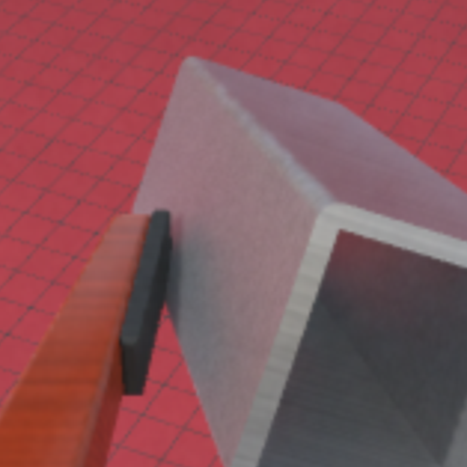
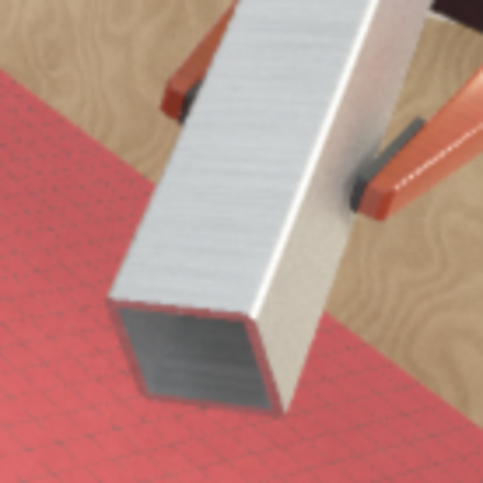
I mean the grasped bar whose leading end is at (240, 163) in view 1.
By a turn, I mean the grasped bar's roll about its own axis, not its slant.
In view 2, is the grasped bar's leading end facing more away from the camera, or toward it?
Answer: Toward
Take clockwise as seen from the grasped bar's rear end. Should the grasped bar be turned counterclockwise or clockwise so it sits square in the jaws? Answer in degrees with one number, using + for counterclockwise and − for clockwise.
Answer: 20
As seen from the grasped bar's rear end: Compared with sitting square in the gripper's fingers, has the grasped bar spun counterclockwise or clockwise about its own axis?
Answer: Clockwise
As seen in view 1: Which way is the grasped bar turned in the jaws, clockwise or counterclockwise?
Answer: Clockwise
